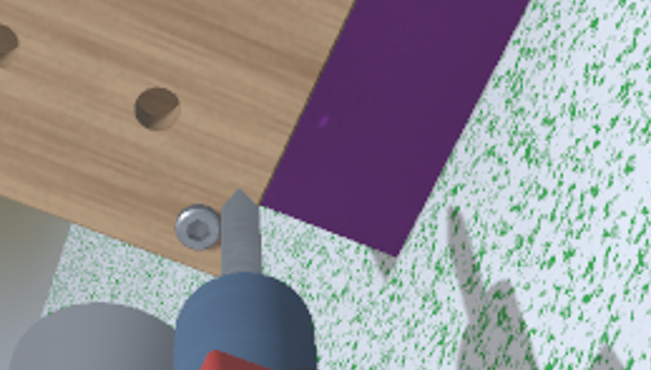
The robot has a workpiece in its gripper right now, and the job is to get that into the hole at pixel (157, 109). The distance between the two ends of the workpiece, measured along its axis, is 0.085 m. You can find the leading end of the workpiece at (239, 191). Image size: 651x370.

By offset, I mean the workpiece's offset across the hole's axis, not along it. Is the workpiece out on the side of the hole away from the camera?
Yes
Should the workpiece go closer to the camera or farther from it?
Closer
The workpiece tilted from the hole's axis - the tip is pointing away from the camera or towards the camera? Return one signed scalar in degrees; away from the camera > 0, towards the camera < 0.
1
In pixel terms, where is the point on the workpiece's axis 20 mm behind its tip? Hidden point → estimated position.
(242, 276)
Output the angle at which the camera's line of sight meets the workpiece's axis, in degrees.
24
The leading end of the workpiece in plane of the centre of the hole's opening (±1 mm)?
No
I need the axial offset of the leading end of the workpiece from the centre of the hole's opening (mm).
14.1
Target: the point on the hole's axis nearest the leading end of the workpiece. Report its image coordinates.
(154, 161)
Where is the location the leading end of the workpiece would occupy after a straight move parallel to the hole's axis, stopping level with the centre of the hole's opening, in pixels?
(237, 138)
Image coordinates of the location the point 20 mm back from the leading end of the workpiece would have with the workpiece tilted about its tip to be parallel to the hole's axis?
(242, 278)
